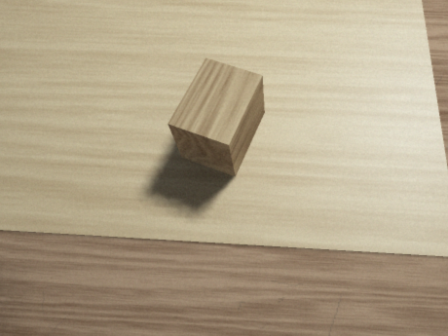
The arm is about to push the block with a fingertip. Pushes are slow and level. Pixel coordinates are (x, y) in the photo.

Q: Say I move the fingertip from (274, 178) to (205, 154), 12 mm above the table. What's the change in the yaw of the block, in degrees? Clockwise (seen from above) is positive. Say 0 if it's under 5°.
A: 49
